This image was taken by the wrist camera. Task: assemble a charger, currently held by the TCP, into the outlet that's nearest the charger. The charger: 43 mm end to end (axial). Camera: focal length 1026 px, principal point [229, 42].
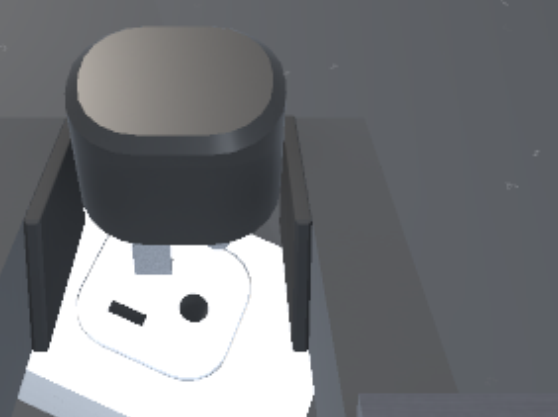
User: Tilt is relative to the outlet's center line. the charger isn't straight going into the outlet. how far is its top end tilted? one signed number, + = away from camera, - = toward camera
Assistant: +4°
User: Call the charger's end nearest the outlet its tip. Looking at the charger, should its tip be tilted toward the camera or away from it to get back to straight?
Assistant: away
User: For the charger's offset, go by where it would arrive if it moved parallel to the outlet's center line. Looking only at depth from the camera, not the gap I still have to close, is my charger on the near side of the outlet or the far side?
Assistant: It's on the far side.
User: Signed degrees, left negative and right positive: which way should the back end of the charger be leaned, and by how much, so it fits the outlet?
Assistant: +11°
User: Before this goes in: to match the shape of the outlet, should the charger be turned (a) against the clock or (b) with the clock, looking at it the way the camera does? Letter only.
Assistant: b
